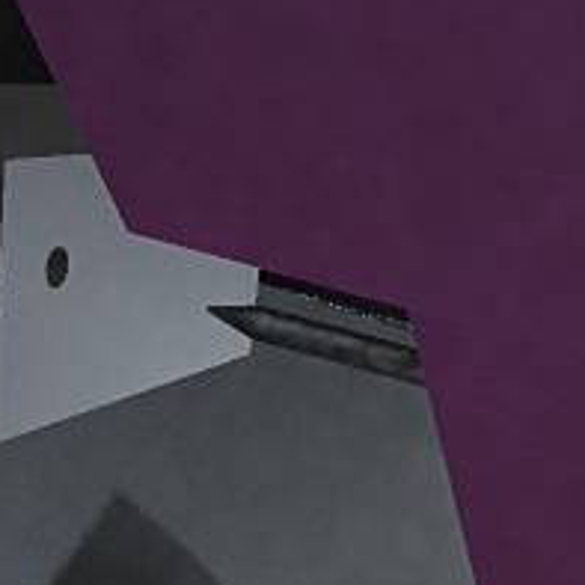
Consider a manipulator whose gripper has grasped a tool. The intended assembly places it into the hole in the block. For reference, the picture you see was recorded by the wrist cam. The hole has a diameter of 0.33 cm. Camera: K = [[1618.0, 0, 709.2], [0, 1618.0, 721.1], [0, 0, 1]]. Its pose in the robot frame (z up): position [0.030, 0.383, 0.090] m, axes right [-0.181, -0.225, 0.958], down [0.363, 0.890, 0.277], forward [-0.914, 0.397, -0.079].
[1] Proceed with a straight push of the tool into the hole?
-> Yes. It's lined up and straight, so slide it straight in.
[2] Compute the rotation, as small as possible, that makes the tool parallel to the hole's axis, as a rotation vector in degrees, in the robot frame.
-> [0, 0, 0]
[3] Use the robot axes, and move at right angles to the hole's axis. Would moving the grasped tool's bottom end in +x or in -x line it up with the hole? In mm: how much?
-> 0 mm
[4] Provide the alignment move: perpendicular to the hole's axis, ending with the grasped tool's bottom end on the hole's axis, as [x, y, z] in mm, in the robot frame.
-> [0.0, 0.0, 0.0]
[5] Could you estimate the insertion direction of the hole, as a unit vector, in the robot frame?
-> [0.00, 0.00, -1.00]
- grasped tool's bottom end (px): (206, 308)
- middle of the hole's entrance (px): (57, 267)
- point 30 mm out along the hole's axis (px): (422, 368)
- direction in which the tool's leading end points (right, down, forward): [-0.96, -0.28, 0.08]
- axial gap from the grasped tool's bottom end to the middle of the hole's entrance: 12 mm
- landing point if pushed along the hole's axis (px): (57, 267)
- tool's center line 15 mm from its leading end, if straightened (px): (390, 359)
